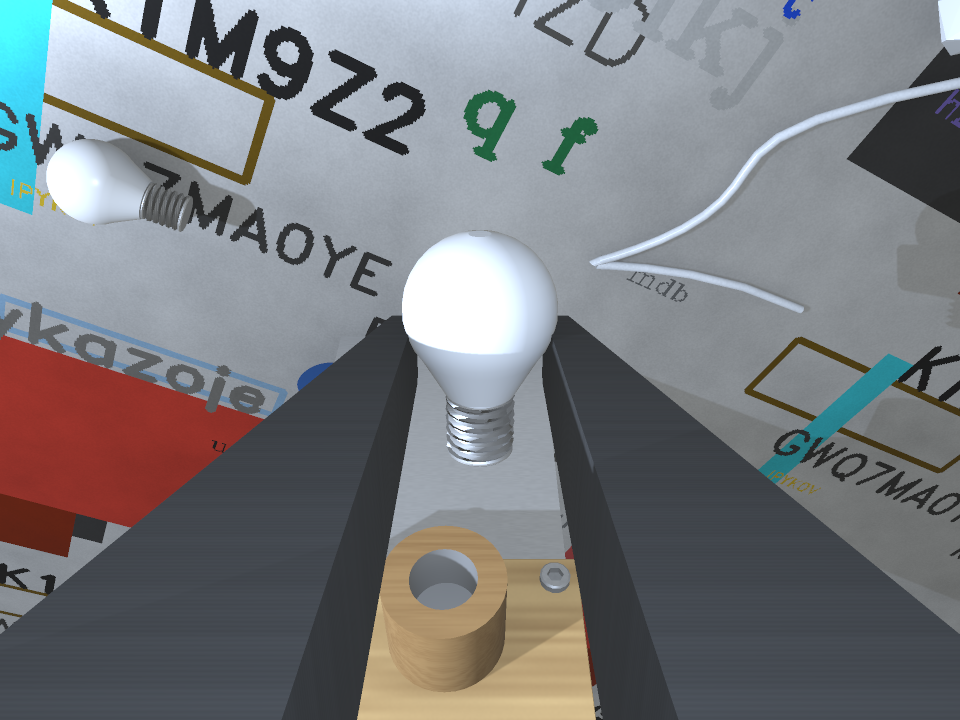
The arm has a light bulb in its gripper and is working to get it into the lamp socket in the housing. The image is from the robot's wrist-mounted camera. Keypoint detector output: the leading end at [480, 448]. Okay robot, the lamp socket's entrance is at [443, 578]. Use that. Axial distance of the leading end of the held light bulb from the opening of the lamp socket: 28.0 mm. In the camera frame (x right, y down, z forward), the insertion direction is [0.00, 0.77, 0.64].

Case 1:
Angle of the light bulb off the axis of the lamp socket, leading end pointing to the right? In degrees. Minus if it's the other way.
-1

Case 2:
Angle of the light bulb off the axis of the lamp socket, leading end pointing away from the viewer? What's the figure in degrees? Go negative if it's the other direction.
-13

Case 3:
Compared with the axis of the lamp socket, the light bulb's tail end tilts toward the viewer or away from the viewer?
away

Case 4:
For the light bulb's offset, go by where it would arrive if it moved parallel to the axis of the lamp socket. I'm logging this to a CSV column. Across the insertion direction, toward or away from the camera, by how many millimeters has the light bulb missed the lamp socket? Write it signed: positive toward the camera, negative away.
-7.7

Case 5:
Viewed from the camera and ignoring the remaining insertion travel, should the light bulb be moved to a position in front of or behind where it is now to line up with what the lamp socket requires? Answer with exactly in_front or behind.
in_front

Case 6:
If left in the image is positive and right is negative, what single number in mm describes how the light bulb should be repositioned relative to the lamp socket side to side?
+7.5 mm

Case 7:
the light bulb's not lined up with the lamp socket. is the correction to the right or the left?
to the left

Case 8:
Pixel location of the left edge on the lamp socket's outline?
[408, 579]

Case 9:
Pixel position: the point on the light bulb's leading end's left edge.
[447, 449]

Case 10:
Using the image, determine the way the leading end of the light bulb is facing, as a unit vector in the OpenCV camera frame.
[0.00, 0.89, 0.45]

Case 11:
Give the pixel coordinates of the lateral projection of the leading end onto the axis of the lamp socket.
[437, 483]

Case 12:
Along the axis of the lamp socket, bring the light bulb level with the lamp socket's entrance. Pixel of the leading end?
[480, 543]

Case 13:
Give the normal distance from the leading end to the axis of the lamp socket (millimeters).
10.7 mm
